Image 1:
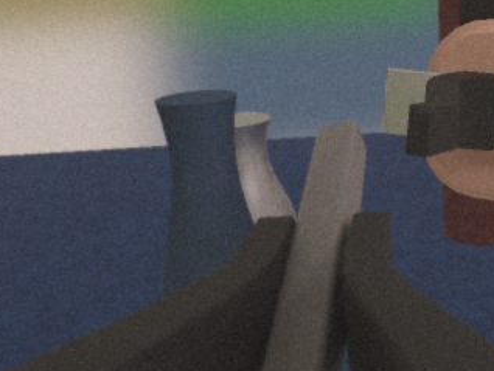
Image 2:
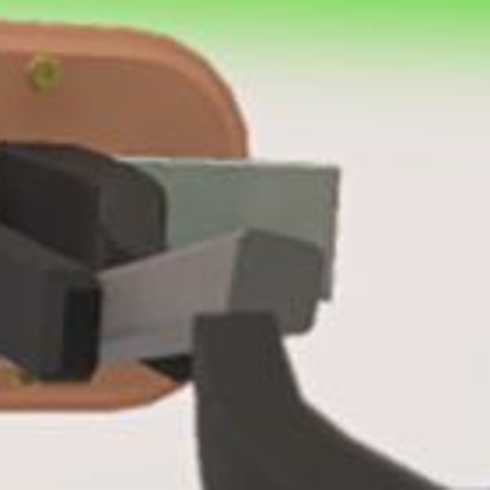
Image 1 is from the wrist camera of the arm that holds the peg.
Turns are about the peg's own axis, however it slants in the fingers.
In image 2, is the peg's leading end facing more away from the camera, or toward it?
toward
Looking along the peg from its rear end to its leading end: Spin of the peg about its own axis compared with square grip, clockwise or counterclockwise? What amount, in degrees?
counterclockwise, 12 degrees
